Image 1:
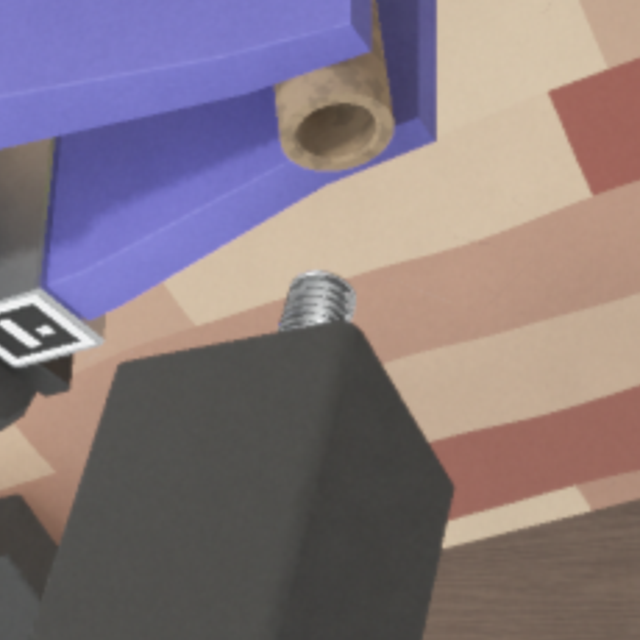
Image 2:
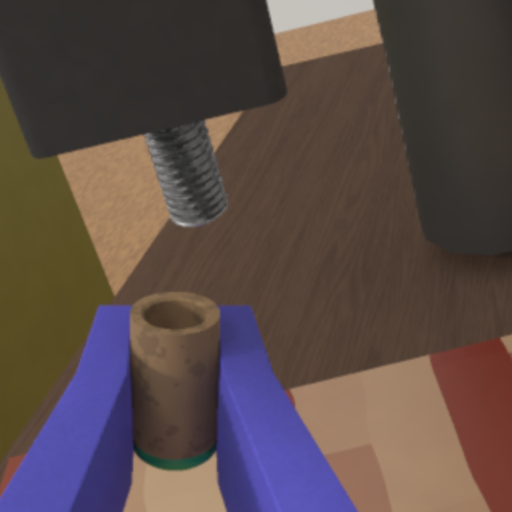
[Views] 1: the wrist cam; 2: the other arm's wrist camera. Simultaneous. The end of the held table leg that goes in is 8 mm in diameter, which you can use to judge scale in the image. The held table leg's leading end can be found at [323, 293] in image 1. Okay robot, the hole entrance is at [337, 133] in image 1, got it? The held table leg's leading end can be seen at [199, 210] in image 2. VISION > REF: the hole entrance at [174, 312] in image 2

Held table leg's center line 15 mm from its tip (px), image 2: [169, 111]
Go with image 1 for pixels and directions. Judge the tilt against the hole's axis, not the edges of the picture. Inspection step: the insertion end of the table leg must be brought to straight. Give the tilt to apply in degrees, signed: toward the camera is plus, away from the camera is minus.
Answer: 10°
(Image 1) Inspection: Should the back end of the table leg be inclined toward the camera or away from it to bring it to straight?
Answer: The back end should be inclined 10° away from the camera.
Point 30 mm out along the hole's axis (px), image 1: [365, 354]
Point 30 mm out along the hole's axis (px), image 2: [174, 109]
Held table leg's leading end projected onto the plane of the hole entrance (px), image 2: [198, 330]
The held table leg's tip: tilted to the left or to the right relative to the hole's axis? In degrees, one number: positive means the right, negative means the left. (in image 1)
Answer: 16
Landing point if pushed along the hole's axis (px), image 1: [308, 167]
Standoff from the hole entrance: 18.0 mm
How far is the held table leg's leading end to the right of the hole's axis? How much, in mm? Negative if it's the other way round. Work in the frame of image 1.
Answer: -3.8
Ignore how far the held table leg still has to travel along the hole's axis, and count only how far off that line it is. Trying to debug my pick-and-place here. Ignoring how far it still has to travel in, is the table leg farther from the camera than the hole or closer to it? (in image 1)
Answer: Farther
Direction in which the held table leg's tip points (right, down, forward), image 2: [0.26, 0.78, 0.57]
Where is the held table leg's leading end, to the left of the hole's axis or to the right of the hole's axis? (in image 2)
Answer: Right
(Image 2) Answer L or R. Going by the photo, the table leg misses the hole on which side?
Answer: R
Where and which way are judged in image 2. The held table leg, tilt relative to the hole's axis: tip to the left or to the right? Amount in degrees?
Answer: 15° right
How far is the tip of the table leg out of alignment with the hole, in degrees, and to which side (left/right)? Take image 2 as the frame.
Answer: 15 degrees, right
